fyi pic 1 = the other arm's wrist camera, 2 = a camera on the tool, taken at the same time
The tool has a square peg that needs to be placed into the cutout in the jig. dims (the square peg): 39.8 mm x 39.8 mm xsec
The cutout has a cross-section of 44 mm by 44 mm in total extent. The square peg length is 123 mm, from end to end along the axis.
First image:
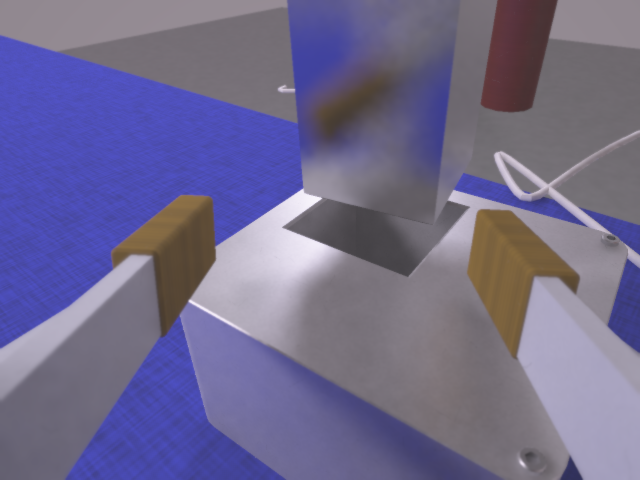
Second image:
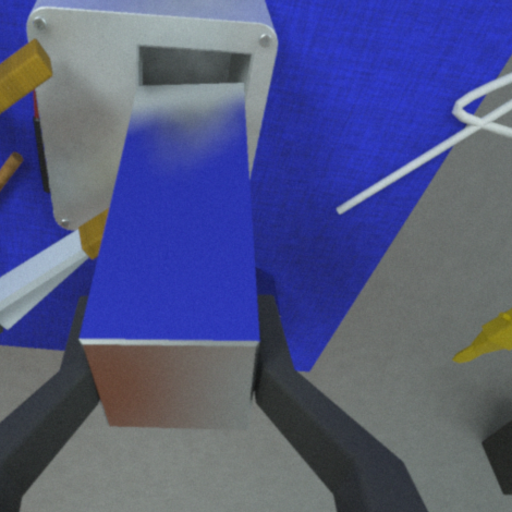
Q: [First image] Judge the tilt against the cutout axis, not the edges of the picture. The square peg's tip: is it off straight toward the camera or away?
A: Away, by 3°.
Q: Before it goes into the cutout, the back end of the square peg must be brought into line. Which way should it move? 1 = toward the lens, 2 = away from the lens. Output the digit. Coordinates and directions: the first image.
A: 2
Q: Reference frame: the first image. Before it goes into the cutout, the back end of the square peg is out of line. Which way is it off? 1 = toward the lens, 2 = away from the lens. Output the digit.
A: 1
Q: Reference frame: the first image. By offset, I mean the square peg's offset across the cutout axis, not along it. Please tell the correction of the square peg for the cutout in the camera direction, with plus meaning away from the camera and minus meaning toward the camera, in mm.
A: +1 mm
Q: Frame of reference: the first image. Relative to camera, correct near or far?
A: Far
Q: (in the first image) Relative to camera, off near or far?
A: Near
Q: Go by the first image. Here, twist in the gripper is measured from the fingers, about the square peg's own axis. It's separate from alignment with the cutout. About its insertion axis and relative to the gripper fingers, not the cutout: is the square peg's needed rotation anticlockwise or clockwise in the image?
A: clockwise
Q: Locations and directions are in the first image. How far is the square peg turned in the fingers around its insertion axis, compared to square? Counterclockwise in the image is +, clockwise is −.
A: 3°
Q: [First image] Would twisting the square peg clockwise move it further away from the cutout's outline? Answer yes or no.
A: No
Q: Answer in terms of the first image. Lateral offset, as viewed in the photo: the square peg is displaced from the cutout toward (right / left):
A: Right
